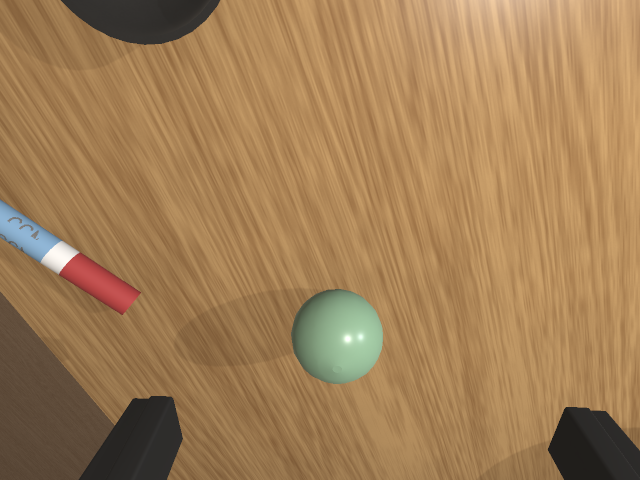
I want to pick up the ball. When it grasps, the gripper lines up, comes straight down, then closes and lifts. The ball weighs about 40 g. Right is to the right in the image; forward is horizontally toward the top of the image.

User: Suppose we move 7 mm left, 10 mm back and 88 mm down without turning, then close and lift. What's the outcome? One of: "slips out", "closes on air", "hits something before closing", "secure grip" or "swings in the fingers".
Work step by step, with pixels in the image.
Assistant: Open fingertips: (234, 278) and (441, 282)
Their height above the table: 29 mm
Way in: clear.
Between the pads: nothing. They close 6 mm to the side of it.
Answer: closes on air

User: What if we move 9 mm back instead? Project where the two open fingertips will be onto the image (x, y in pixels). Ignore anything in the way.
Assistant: (184, 440) and (545, 451)

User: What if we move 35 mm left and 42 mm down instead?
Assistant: (128, 320) and (399, 326)

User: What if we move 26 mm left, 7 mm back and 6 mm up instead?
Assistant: (83, 450) and (460, 461)

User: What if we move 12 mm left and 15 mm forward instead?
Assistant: (123, 377) and (521, 388)

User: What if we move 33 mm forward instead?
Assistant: (157, 322) and (595, 331)
